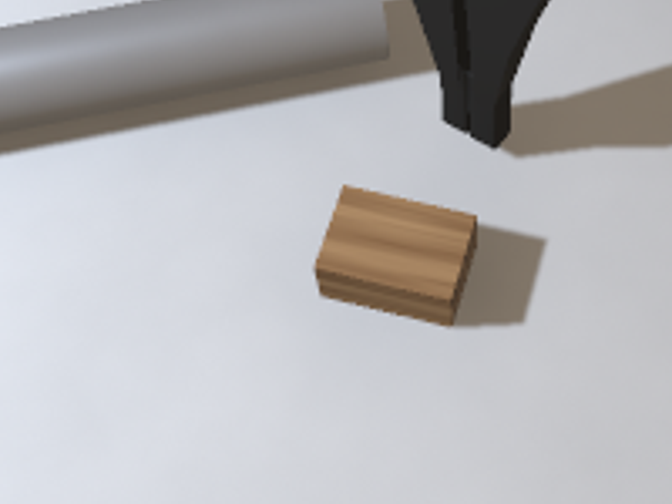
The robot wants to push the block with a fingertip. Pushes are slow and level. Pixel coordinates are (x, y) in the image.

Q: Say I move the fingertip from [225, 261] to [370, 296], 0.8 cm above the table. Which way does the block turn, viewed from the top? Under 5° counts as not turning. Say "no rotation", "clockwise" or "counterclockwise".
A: counterclockwise
